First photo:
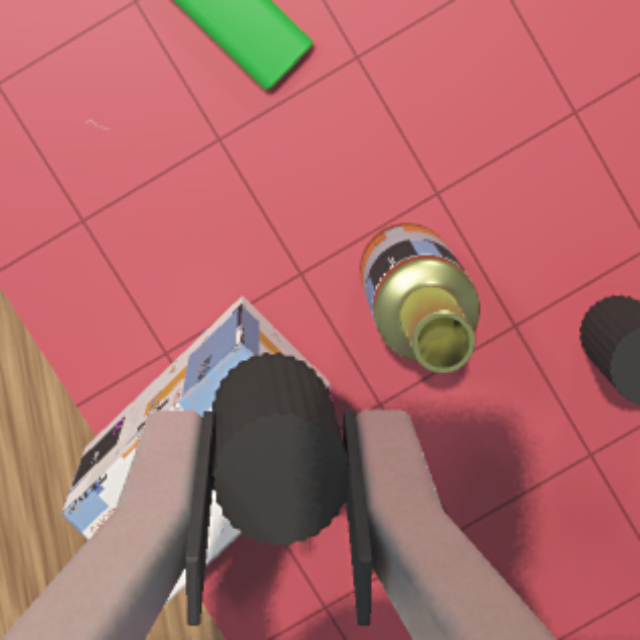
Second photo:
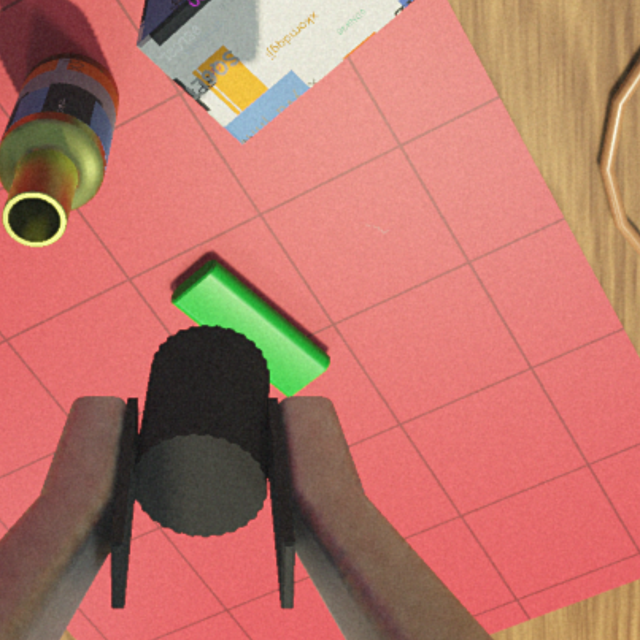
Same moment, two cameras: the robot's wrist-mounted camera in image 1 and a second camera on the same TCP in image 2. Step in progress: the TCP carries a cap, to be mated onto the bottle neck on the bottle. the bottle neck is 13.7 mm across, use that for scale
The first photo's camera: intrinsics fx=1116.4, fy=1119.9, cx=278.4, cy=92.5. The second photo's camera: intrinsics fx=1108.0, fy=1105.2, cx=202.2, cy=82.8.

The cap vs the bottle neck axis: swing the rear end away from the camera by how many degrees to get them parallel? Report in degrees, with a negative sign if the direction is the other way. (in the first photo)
-1
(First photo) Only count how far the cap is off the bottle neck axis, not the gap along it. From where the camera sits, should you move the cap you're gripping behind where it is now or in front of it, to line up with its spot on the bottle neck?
Behind
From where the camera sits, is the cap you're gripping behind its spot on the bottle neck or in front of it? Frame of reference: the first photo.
In front
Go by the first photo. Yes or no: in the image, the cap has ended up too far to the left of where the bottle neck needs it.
Yes
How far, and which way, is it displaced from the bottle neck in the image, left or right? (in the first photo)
35 mm left
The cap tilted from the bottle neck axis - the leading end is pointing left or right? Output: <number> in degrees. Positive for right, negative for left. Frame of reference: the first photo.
-3
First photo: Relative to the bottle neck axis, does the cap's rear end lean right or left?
Right
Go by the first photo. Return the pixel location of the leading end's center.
[271, 410]
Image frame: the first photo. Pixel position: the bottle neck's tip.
[443, 342]
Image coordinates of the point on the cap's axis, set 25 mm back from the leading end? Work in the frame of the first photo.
[281, 475]
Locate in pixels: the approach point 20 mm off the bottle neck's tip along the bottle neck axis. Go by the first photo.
[460, 376]
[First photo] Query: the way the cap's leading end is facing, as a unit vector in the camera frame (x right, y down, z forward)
[-0.07, -0.11, 0.99]
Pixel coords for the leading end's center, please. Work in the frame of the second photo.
[210, 373]
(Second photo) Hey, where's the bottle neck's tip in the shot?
[34, 220]
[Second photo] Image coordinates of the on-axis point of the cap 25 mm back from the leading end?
[200, 479]
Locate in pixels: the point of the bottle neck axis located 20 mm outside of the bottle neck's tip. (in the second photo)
[18, 274]
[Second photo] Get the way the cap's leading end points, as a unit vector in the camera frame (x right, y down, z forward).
[0.07, -0.41, 0.91]
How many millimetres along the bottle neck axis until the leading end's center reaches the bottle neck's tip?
44 mm
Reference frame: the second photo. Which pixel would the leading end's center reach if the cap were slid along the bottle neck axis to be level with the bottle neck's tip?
[213, 234]
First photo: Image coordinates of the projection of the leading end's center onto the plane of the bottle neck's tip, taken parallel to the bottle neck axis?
[268, 329]
